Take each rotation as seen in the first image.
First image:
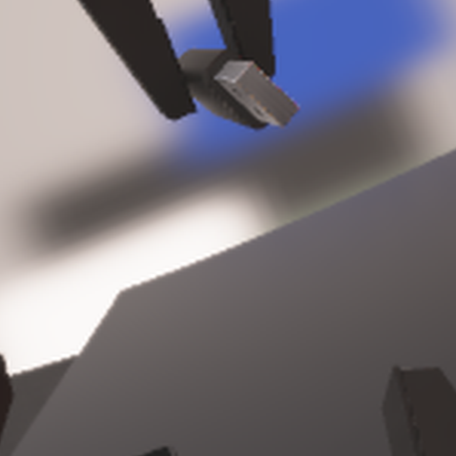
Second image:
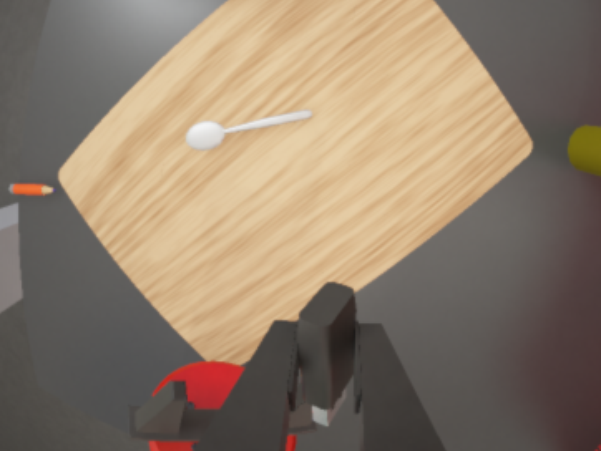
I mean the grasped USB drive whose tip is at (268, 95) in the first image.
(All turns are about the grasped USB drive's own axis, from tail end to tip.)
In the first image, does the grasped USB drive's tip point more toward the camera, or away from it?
toward
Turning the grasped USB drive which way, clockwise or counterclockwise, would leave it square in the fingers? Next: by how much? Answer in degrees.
26 degrees clockwise
